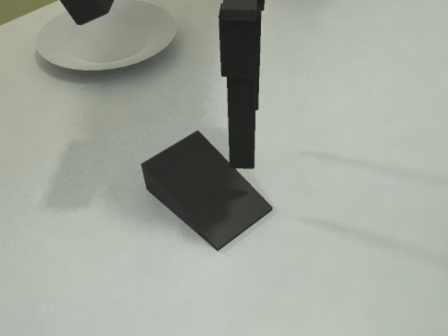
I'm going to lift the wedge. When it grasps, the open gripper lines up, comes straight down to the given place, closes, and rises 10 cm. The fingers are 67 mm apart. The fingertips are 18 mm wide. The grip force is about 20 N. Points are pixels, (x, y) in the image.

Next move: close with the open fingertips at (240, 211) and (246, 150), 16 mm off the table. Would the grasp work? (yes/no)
no
